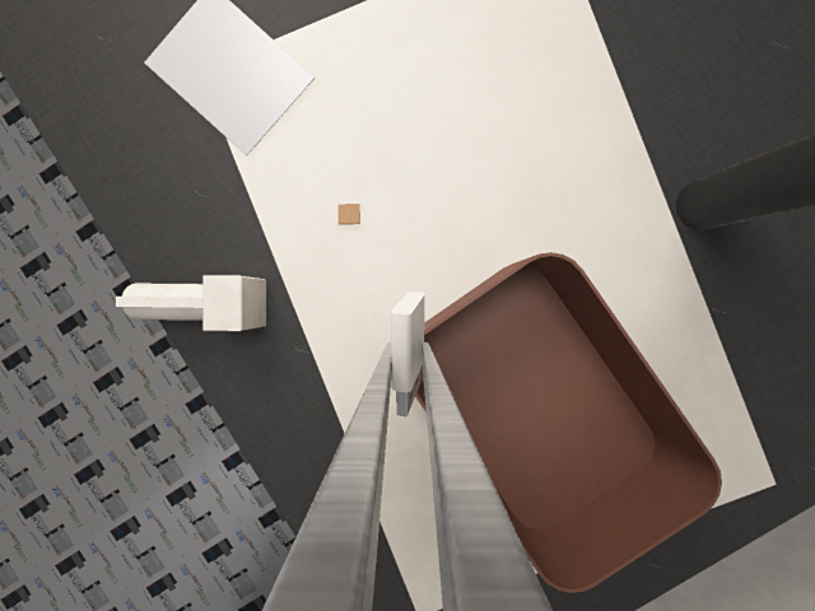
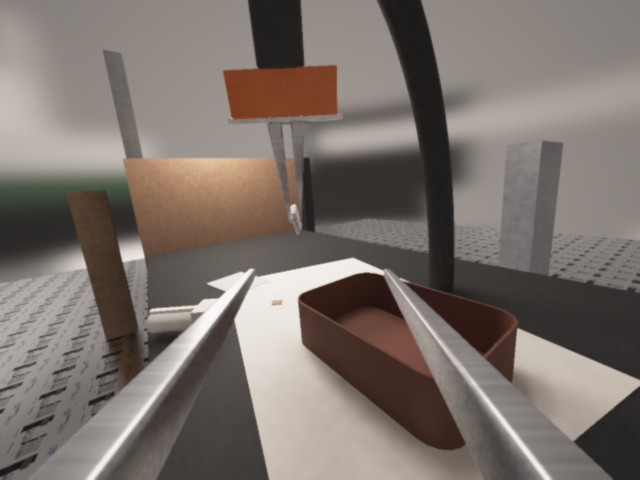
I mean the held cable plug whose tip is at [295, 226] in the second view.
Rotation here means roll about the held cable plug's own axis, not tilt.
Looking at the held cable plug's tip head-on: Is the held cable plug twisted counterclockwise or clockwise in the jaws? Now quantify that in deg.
counterclockwise, 14°
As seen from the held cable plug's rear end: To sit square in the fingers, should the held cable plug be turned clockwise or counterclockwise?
counterclockwise
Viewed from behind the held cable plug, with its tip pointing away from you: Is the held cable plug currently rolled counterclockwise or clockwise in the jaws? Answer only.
clockwise
